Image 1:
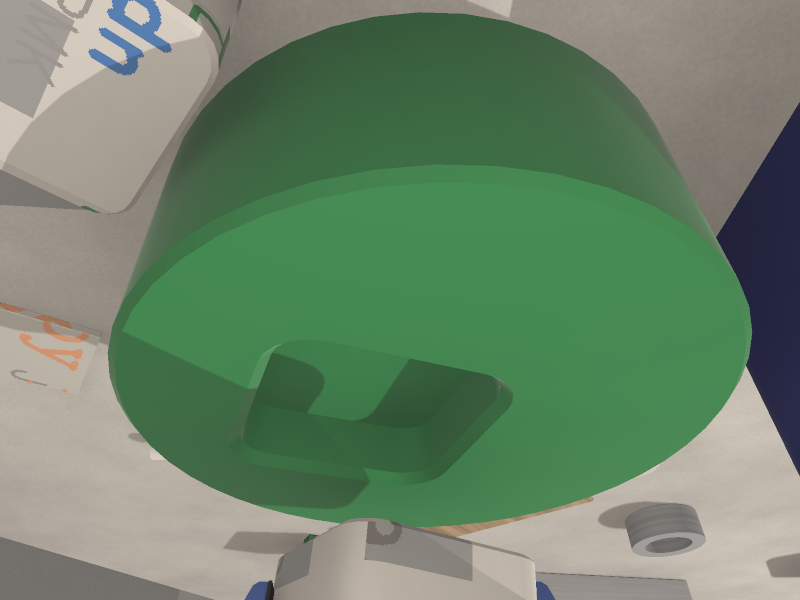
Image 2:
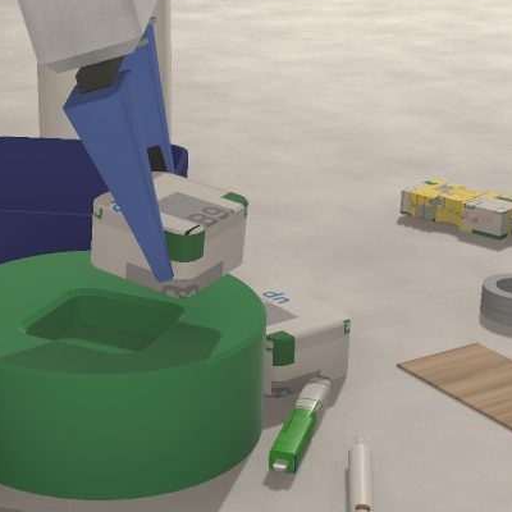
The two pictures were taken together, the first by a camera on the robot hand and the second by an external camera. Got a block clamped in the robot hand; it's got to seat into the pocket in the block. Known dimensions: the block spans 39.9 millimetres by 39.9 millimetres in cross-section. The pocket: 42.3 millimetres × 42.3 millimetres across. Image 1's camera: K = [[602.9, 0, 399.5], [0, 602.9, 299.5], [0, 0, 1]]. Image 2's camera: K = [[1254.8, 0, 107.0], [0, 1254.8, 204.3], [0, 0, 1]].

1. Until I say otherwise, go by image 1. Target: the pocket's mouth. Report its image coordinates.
[364, 425]
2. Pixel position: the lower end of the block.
[401, 558]
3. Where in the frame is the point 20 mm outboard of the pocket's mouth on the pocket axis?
[362, 531]
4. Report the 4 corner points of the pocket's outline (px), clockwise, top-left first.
[279, 339], [517, 388], [423, 485], [232, 457]
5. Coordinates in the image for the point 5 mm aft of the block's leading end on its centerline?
[399, 586]
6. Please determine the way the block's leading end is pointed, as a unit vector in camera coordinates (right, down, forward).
[0.06, -0.79, 0.61]
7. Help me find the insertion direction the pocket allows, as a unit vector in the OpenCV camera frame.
[-0.02, -0.75, 0.66]
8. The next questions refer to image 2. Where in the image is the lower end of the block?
[167, 263]
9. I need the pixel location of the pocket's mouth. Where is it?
[103, 318]
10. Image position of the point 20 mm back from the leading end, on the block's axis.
[171, 208]
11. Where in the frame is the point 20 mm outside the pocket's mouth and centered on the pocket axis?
[103, 262]
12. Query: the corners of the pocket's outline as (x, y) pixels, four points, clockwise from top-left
[16, 329], [78, 287], [187, 308], [131, 354]
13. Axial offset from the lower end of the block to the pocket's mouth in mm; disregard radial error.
18.1 mm
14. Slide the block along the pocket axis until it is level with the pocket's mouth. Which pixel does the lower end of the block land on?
[166, 313]
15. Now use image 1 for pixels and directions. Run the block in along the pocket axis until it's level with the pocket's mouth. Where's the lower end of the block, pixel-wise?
[399, 472]
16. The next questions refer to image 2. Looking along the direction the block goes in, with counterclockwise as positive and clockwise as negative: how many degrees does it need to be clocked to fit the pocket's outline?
9°
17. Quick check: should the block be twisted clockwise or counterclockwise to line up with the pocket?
counterclockwise
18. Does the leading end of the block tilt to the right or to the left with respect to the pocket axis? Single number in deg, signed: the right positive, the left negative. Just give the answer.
-3
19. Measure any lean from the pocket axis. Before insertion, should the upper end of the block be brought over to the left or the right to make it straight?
left
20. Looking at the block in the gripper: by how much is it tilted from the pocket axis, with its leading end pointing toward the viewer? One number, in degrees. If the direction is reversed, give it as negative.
-5
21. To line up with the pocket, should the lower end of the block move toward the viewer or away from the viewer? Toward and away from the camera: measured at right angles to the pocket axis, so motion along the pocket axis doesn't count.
toward
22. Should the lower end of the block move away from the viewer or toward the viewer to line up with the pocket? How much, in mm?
toward, 4.8 mm
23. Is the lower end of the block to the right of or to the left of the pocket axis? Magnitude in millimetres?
right, 21.2 mm
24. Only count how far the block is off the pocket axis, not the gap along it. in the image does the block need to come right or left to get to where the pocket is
left
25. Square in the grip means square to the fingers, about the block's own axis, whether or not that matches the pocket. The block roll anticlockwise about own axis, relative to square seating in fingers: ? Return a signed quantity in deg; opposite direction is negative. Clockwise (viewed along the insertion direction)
-30
